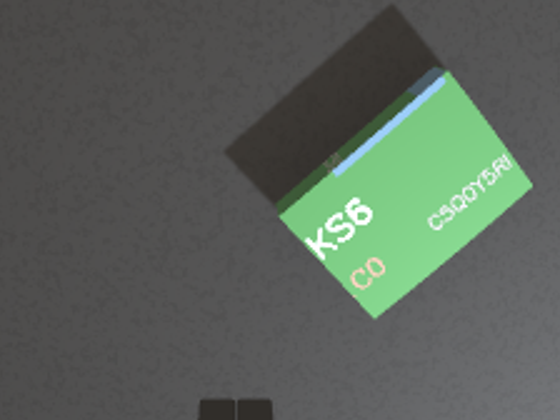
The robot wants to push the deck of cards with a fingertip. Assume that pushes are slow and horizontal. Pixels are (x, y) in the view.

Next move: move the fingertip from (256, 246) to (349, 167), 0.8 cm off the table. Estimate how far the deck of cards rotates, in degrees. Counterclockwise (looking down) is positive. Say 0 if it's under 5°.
-25
